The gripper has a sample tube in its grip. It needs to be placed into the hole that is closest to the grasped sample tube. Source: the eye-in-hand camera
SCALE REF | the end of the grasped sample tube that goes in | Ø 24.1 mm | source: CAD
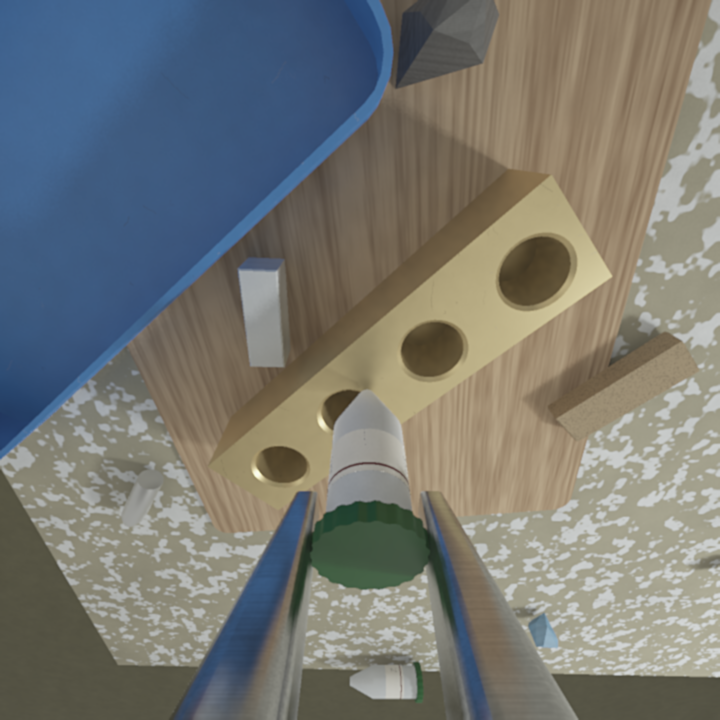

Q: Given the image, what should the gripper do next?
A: Move the sample tube 7.4 mm left and 13.0 mm away from the camera. Then slide it straight in.

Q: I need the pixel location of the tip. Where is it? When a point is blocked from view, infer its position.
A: (367, 395)

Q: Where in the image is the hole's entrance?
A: (349, 415)

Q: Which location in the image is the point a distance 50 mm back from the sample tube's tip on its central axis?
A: (368, 499)

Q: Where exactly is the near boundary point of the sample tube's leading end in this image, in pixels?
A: (367, 389)

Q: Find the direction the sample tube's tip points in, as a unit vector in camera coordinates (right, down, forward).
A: [0.00, -0.53, 0.85]

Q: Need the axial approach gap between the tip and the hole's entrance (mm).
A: 3.5 mm

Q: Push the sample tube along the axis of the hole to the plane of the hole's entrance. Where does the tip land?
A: (366, 390)

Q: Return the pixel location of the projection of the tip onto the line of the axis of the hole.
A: (349, 420)

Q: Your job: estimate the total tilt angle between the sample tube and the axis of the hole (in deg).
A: 1°
